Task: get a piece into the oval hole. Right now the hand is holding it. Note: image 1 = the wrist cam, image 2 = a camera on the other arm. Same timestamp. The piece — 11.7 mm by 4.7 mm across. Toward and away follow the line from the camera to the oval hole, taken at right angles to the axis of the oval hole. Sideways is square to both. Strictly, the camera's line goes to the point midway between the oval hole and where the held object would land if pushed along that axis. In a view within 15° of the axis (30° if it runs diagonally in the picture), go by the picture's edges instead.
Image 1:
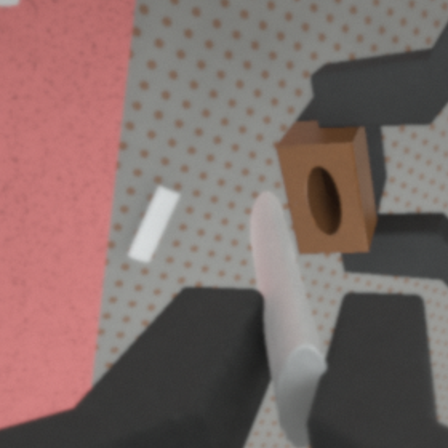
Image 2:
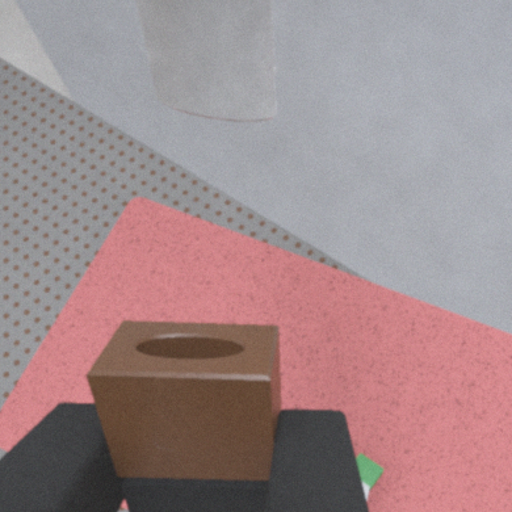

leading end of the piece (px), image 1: (267, 230)
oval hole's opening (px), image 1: (324, 202)
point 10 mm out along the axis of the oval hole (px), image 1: (313, 225)
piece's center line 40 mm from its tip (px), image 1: (301, 387)
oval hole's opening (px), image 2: (189, 345)
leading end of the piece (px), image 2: (216, 106)
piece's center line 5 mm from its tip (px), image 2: (208, 41)
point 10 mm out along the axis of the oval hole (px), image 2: (176, 259)
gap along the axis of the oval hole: 23 mm
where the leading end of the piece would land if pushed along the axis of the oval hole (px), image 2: (236, 334)
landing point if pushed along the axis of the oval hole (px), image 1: (299, 175)
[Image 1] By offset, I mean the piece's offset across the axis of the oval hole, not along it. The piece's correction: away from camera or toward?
Away from the camera.
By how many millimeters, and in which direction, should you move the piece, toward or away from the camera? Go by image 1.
2 mm away from the camera
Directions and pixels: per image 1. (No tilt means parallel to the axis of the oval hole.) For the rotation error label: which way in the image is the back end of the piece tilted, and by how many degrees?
Right, 14°
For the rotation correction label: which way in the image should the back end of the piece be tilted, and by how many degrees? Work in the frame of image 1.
Left, 14°
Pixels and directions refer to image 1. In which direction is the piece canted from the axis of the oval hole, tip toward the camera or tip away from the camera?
away
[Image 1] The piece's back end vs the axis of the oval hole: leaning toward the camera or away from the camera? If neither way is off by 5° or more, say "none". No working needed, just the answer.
toward
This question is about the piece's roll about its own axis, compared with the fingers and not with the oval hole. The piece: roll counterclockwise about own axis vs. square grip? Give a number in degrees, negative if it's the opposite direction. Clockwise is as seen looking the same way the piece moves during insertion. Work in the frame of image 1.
-7
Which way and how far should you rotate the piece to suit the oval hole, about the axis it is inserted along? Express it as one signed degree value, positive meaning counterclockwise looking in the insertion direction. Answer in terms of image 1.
+13°
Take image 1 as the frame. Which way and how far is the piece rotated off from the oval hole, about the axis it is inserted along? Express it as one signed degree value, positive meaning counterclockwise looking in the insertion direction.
-13°
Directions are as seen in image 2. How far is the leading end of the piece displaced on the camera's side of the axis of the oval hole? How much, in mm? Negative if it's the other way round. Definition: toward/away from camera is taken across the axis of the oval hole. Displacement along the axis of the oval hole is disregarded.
-2
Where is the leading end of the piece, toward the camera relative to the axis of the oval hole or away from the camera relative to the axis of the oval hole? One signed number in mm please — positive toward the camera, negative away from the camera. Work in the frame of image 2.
-2
